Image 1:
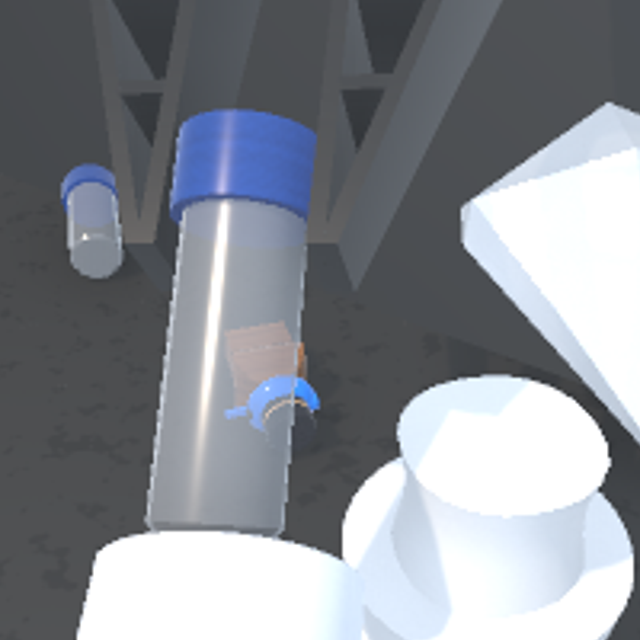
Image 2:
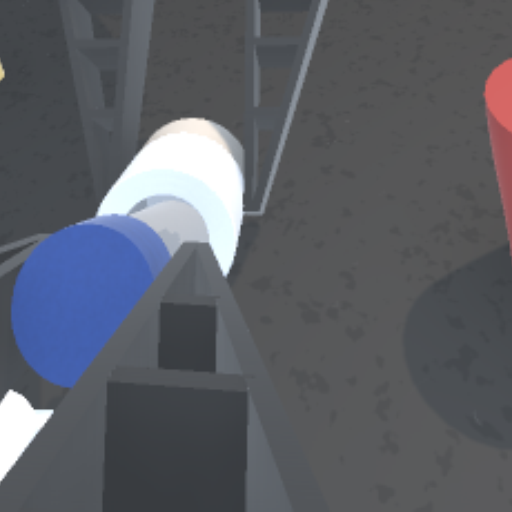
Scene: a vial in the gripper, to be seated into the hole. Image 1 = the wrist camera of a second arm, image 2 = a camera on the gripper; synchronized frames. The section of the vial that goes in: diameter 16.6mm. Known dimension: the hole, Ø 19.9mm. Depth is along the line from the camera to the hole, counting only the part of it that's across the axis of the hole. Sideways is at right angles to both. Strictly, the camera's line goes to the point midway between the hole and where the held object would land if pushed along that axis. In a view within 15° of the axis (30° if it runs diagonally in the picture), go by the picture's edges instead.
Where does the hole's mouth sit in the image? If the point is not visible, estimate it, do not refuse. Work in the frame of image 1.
(233, 574)

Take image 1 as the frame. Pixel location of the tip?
(214, 534)

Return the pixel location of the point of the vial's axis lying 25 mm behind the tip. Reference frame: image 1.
(234, 337)

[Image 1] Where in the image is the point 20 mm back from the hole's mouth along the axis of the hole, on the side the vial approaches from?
(256, 425)

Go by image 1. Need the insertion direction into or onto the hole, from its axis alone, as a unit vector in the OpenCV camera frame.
[-0.05, 0.85, -0.52]

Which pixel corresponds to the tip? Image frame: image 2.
(171, 241)

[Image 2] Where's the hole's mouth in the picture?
(164, 238)

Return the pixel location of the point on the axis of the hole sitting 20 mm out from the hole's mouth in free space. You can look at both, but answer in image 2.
(141, 288)

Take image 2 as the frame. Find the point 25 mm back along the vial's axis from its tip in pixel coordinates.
(139, 263)

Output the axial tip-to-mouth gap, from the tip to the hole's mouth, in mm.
4

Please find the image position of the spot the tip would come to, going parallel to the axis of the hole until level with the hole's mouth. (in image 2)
(176, 231)

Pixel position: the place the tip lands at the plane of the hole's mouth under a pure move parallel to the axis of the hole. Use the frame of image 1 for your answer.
(208, 569)

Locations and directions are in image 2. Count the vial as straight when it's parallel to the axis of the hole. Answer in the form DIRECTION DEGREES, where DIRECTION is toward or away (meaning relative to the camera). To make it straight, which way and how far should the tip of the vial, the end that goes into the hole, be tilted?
toward 15

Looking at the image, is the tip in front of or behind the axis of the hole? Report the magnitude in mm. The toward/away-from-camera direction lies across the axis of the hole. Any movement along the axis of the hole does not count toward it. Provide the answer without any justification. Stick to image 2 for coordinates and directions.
3 mm in front

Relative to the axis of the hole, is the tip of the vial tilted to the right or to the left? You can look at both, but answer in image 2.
Right

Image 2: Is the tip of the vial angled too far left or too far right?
Too far right
